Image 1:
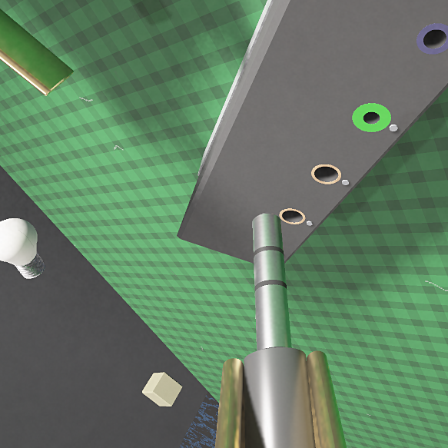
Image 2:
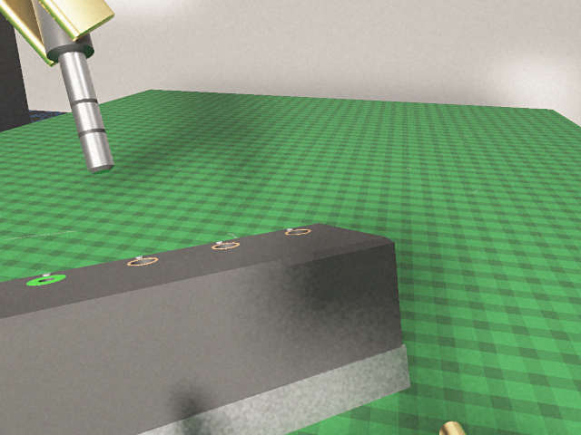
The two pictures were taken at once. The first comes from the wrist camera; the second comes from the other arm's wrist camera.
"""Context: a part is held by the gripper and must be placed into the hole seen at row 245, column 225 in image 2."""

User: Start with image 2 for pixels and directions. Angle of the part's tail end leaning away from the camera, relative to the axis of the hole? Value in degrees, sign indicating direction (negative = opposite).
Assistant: +11
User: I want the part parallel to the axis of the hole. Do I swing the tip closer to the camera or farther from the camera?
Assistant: farther
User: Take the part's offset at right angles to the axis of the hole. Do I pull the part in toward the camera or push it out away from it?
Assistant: Push it out away from the camera, 23.1 mm.
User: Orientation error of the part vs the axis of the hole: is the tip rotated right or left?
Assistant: right
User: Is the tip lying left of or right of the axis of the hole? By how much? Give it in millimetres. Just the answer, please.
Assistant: left, 29.7 mm
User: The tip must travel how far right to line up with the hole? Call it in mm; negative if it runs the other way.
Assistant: +29.7
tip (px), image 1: [266, 218]
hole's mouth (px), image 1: [292, 216]
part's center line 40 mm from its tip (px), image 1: [278, 423]
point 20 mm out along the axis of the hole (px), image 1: [283, 271]
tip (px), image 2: [102, 171]
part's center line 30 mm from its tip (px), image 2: [70, 54]
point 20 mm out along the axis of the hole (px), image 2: [217, 181]
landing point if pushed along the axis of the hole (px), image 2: [118, 279]
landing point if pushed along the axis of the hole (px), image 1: [284, 134]
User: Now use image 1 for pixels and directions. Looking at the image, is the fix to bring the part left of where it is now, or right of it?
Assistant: The fix is to bring it right.
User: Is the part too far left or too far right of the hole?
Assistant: left
